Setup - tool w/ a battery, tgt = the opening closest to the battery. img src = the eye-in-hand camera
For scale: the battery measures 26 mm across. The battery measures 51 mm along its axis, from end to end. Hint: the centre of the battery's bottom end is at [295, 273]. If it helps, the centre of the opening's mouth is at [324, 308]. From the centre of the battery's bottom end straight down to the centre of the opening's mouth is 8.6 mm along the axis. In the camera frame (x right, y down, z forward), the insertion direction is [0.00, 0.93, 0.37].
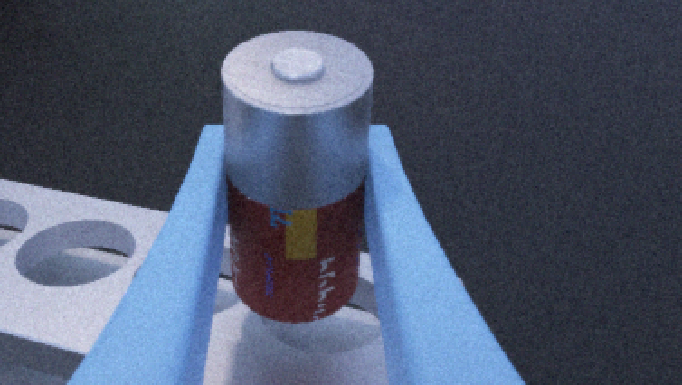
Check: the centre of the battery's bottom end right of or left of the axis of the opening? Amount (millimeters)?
Left, 6 mm

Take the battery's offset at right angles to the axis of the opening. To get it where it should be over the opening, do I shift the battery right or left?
right

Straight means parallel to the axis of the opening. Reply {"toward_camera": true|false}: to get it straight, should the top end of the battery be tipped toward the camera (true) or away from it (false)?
{"toward_camera": false}

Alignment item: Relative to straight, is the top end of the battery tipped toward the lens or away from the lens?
The top end is tipped 11° toward the lens.

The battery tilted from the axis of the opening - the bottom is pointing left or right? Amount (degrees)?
Left, 1°

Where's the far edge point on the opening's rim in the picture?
[324, 269]

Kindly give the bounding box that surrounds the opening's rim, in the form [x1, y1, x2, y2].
[259, 269, 390, 353]

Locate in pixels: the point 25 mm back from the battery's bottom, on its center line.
[296, 179]

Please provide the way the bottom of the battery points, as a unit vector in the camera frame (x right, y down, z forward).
[-0.01, 0.84, 0.55]

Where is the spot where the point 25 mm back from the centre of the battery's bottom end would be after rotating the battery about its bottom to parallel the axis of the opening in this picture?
[295, 164]
